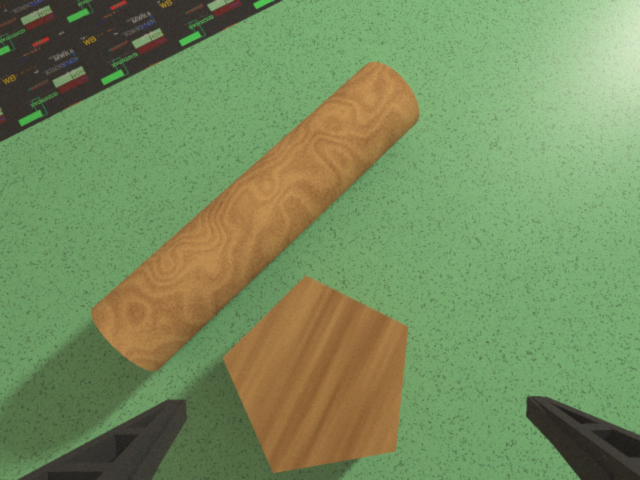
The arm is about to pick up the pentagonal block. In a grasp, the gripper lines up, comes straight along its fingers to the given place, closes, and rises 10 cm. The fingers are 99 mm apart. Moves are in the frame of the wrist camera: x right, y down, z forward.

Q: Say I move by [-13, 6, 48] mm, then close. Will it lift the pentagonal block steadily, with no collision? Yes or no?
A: Yes

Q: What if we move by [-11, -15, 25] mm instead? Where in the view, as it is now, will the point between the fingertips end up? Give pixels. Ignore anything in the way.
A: [320, 336]

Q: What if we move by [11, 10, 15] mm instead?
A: [384, 418]

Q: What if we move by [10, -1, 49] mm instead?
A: [370, 358]

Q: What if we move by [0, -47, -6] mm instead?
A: [358, 246]

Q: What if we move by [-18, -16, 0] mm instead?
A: [293, 352]

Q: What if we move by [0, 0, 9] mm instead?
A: [353, 396]

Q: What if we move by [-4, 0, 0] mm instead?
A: [341, 407]

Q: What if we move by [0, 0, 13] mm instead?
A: [352, 391]
